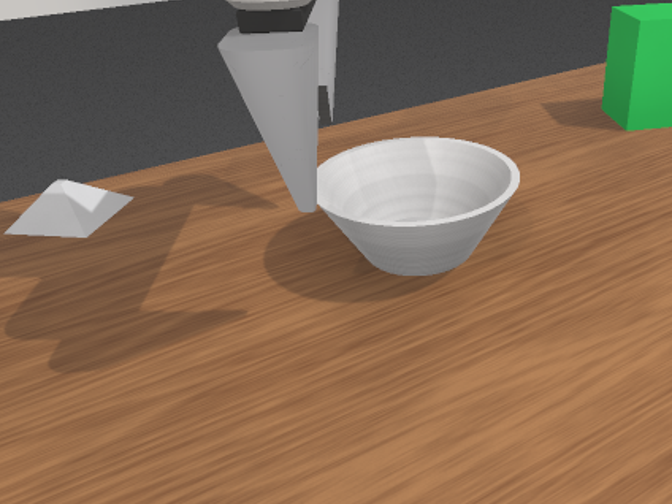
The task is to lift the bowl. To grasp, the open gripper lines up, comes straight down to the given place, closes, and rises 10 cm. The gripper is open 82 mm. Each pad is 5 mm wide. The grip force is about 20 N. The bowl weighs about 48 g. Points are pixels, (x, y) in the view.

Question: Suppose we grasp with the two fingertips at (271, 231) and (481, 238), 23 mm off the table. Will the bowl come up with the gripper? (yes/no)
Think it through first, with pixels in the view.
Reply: Way in: a finger hits the bowl at (482, 210).
Answer: no
